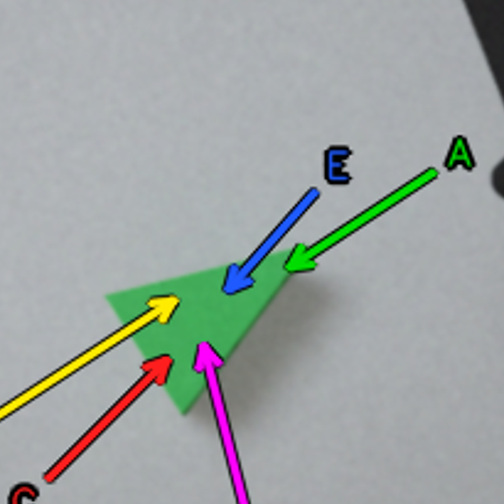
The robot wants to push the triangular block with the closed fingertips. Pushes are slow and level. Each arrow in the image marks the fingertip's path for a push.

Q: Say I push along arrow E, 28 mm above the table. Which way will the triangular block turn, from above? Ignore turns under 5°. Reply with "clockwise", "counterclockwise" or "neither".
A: clockwise
